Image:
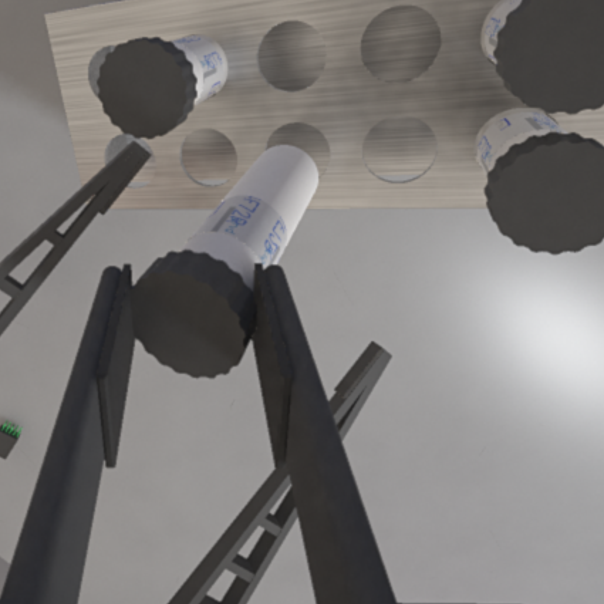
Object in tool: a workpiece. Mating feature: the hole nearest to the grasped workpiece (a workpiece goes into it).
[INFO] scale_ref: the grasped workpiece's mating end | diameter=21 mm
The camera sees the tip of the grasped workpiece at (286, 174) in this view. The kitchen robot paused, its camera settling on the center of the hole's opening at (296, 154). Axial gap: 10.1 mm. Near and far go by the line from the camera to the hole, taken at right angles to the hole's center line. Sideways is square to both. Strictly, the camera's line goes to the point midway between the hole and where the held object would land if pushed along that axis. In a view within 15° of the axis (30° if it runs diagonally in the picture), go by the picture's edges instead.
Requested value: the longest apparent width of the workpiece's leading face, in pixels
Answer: 58

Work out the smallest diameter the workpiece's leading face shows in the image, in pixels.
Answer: 52

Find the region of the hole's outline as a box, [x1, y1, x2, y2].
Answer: [264, 122, 330, 185]

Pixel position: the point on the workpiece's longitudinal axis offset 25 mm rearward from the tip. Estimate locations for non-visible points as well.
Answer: (264, 207)

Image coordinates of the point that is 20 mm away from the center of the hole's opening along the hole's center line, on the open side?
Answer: (286, 172)

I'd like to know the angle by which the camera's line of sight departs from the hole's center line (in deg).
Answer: 18

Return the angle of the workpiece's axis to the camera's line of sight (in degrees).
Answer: 26

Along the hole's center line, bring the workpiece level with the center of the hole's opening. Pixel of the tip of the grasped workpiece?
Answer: (291, 165)

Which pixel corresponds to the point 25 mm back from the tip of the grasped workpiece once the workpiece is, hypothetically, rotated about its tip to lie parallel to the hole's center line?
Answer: (270, 201)

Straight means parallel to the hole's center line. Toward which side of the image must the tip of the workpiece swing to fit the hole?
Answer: Left

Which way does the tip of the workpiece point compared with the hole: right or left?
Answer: Right

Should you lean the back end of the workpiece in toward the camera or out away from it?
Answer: toward

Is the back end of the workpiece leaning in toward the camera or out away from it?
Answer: away

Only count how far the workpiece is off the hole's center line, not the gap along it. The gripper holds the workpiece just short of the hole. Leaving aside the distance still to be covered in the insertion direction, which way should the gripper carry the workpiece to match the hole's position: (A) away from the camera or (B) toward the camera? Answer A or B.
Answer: B

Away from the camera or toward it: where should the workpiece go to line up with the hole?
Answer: Toward it

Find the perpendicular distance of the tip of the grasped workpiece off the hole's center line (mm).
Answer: 4.3
